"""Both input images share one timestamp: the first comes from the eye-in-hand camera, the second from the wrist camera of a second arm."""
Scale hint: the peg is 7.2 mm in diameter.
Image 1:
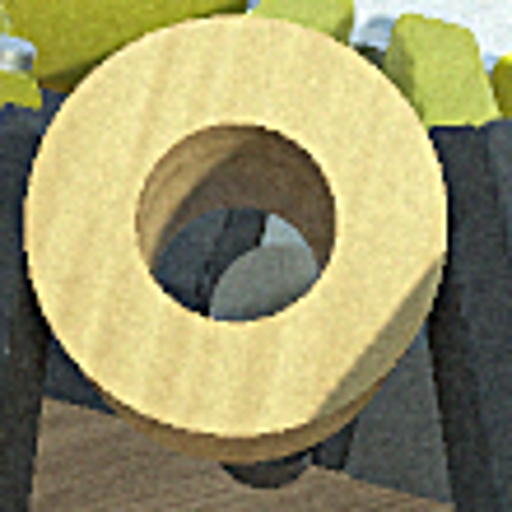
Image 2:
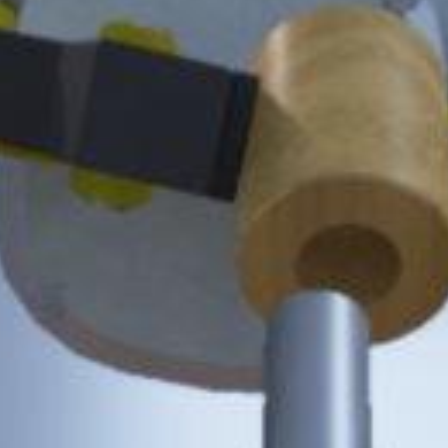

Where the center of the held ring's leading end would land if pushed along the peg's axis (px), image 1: (238, 304)
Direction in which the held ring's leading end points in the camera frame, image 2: [0.00, 0.75, -0.66]
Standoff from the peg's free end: 7.0 mm
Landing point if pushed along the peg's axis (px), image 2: (349, 331)
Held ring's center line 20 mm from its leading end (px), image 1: (236, 227)
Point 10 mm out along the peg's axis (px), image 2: (317, 240)
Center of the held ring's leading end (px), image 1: (237, 288)
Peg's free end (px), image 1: (282, 315)
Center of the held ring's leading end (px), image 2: (348, 267)
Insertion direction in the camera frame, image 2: [0.00, 0.75, -0.66]
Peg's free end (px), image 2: (317, 331)
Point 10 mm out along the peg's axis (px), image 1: (286, 292)

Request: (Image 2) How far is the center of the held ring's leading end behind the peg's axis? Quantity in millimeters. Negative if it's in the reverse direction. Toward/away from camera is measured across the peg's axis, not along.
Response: 0.1

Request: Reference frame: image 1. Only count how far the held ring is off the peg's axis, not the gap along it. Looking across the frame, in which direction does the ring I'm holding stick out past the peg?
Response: To the left.

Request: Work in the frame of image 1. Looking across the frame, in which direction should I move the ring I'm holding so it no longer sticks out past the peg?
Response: To the right.
